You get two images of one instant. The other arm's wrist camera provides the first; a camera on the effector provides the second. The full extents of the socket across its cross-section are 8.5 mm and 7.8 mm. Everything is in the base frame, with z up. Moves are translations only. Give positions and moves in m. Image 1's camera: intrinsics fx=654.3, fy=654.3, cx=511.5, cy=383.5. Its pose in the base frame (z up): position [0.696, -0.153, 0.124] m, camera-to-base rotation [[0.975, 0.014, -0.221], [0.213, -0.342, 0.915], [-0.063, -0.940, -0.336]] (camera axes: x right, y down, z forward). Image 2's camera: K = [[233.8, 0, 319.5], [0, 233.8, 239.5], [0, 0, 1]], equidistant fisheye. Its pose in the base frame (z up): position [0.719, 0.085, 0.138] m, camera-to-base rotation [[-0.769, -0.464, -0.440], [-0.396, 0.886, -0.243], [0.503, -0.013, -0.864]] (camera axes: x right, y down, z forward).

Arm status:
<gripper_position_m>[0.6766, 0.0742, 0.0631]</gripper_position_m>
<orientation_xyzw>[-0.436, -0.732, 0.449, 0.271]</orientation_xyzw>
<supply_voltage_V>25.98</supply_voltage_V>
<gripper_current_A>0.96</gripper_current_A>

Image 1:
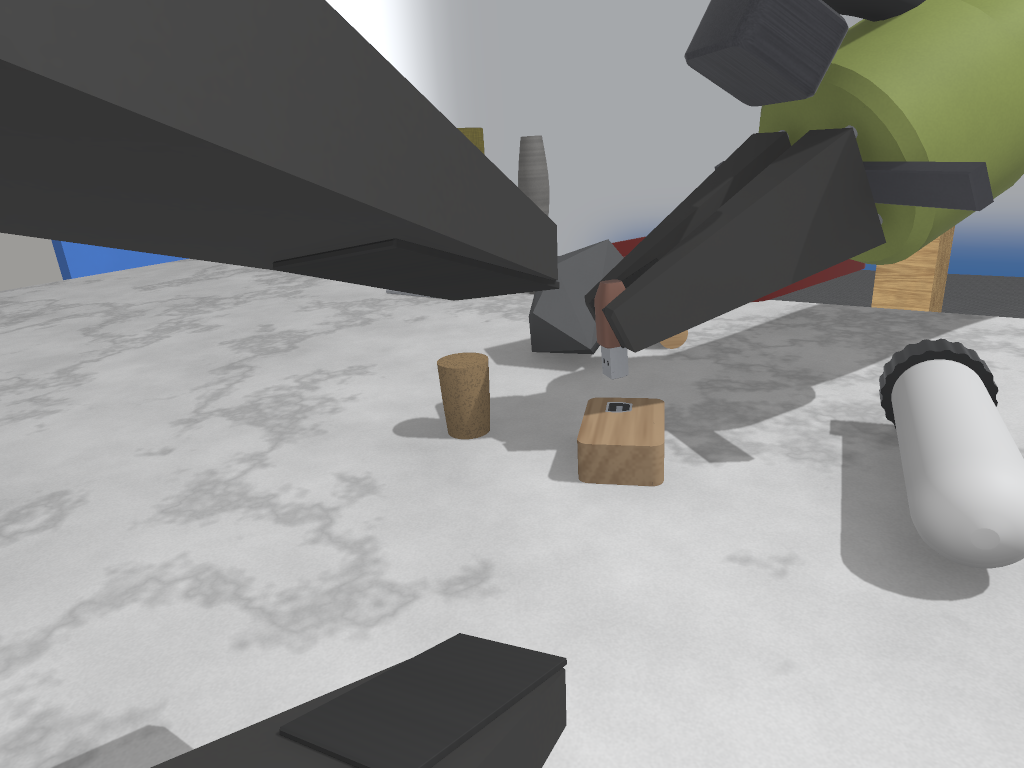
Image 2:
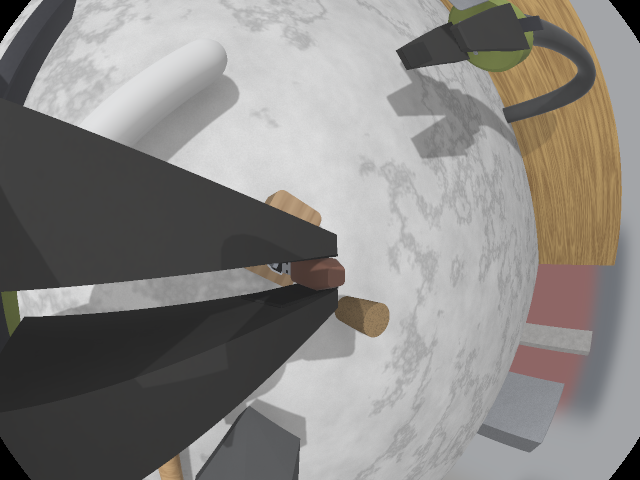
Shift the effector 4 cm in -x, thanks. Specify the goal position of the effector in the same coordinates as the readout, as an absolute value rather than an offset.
[0.6366, 0.0742, 0.0631]
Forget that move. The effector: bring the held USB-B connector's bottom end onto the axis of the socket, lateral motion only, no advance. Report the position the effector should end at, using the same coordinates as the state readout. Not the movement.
[0.6776, 0.0740, 0.0631]
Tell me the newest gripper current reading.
0.96 A
